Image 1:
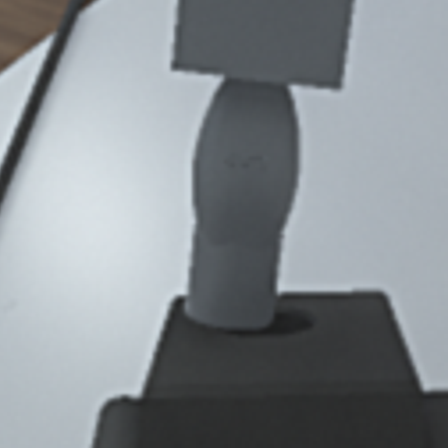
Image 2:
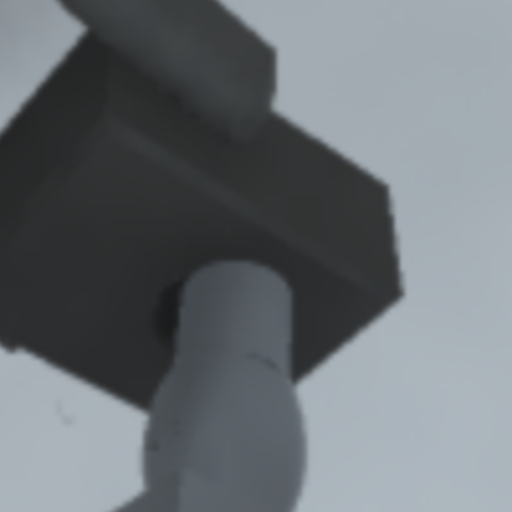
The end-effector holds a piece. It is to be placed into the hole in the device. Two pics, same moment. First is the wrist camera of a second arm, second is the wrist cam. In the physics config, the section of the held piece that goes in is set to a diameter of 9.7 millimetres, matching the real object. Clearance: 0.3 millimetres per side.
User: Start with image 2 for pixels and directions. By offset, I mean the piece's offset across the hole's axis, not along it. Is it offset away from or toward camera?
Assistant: Toward

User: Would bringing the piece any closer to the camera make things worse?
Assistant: Yes

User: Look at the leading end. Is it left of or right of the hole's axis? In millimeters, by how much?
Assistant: right, 2.2 mm

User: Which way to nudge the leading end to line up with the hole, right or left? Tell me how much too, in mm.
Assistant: left, 2.2 mm

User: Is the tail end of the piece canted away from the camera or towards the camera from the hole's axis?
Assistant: away

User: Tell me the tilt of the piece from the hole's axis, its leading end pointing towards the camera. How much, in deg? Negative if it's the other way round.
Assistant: 7

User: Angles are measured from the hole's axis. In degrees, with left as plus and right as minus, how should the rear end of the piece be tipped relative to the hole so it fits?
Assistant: -5°

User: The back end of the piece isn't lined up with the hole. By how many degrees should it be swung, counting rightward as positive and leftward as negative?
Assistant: +5°

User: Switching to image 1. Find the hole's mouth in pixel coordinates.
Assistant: (265, 320)

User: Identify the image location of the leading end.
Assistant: (228, 316)

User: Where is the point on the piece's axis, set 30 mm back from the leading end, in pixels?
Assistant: (262, 35)

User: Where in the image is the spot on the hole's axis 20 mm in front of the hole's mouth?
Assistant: (260, 138)

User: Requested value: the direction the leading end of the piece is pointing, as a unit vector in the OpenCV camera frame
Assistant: [-0.12, 0.95, 0.29]

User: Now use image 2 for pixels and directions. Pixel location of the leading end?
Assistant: (237, 295)

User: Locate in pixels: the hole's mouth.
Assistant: (213, 318)

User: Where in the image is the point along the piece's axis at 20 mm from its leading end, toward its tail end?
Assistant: (221, 489)

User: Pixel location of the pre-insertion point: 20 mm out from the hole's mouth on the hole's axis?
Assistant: (218, 492)

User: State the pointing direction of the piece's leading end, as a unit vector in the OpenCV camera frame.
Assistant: [0.09, -0.85, 0.52]

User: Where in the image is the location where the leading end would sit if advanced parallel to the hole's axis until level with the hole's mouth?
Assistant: (237, 288)

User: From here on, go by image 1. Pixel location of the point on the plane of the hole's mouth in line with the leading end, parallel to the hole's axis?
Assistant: (228, 323)

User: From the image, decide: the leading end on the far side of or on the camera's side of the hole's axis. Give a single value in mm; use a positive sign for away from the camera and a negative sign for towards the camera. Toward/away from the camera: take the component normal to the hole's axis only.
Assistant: -0.5
